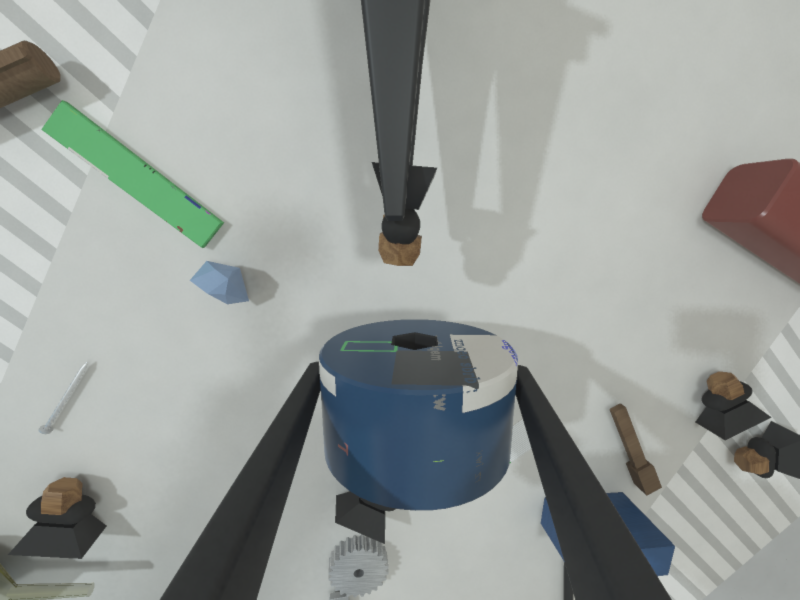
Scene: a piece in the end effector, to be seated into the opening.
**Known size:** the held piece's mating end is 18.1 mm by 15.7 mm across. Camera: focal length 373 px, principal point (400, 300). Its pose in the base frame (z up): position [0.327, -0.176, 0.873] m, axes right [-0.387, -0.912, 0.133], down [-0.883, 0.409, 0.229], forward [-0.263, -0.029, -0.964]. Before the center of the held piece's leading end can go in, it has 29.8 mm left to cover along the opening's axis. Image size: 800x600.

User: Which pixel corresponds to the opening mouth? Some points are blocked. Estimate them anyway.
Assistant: (414, 340)
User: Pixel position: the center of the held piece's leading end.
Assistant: (398, 263)
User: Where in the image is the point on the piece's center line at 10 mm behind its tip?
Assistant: (401, 237)
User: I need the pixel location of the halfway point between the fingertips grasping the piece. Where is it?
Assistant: (397, 219)
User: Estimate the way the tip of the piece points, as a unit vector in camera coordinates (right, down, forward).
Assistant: [-0.09, 0.96, 0.25]
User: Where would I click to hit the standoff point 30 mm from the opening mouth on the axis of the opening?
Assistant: (415, 264)
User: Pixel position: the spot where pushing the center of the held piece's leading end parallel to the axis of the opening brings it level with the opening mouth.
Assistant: (399, 336)
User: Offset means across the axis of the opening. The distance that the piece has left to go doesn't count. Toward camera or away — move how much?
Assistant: 4.7 mm toward the camera.
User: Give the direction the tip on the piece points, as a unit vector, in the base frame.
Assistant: [-0.88, 0.47, -0.03]
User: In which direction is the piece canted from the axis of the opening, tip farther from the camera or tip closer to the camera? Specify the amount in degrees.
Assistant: 0.9° farther
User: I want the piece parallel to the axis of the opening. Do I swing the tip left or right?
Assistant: right
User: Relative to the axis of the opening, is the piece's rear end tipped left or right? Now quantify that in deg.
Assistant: 5.1° right
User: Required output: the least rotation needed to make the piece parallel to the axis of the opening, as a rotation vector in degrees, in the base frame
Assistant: [1, 1, 5]
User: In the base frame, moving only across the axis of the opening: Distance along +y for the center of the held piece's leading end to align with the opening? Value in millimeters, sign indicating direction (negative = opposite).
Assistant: -5.0
